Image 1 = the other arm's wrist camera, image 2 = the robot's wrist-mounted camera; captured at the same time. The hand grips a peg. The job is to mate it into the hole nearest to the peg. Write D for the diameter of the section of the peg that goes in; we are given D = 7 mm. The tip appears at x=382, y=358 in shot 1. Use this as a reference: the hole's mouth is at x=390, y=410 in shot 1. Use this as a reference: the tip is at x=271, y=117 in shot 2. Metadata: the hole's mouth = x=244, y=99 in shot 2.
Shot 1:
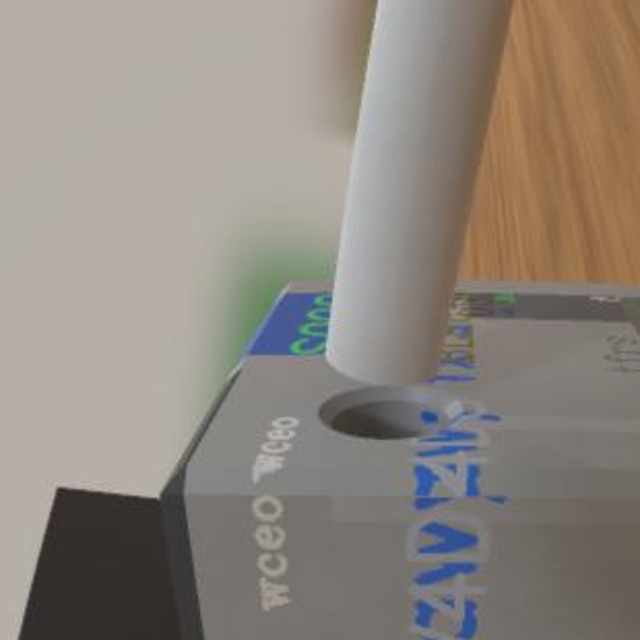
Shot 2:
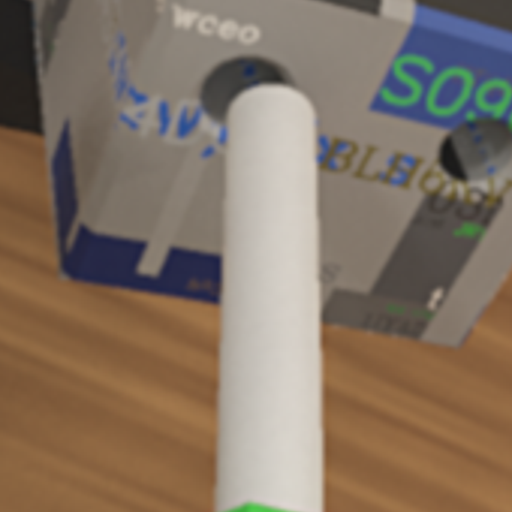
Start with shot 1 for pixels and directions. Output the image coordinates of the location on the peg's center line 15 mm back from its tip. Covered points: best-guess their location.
x=424, y=117
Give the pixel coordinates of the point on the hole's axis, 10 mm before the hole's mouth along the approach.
x=388, y=247
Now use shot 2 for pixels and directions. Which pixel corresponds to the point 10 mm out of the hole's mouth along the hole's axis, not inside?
x=264, y=173
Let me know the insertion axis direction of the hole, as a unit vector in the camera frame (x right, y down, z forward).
[-0.14, -0.79, 0.60]
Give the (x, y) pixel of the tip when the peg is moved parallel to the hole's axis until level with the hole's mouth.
x=265, y=98
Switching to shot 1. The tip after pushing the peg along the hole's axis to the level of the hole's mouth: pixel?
x=383, y=400
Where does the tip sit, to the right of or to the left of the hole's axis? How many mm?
0.4 mm left
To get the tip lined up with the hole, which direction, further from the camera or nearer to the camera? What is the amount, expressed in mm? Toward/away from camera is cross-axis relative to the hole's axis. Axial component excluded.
1.7 mm nearer
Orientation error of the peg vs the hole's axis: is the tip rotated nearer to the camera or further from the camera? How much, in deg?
7° further
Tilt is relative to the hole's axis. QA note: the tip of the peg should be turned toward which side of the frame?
Right
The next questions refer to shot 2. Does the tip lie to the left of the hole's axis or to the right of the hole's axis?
right
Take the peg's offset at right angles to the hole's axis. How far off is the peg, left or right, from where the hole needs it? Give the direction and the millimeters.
1.7 mm right
